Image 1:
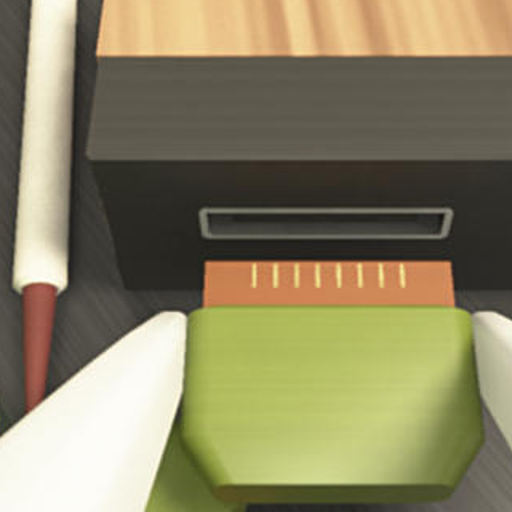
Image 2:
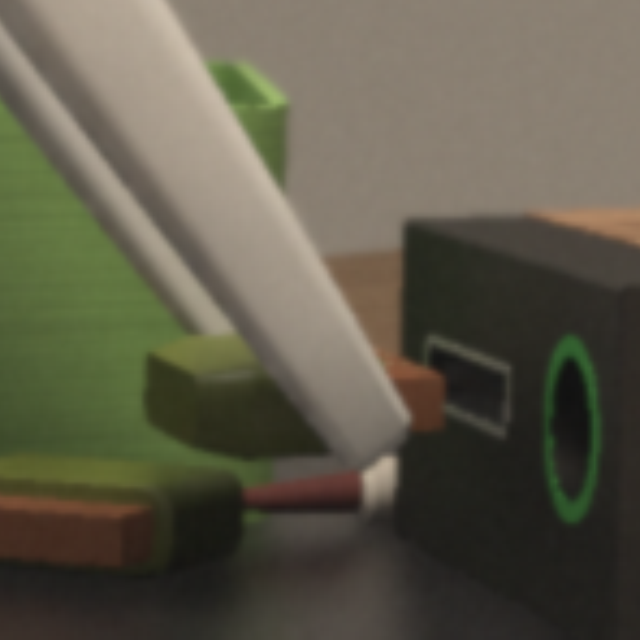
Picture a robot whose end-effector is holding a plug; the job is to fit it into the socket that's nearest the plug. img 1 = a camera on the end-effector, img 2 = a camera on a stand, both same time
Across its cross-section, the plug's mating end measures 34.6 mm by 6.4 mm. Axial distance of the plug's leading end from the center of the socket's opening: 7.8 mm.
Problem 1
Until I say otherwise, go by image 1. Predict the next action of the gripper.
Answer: It's lined up and straight, so push it straight in.
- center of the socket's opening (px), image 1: (325, 223)
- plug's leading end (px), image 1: (327, 271)
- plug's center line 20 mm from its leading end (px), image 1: (330, 408)
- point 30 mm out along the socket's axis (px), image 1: (330, 425)
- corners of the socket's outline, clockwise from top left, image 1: (206, 212), (446, 212), (440, 234), (209, 234)
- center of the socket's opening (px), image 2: (465, 384)
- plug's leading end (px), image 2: (407, 386)
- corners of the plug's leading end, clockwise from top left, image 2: (372, 345), (445, 376), (444, 429), (371, 395)
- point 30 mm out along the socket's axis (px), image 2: (236, 395)
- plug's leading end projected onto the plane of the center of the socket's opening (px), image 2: (466, 383)
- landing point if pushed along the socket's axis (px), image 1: (326, 223)
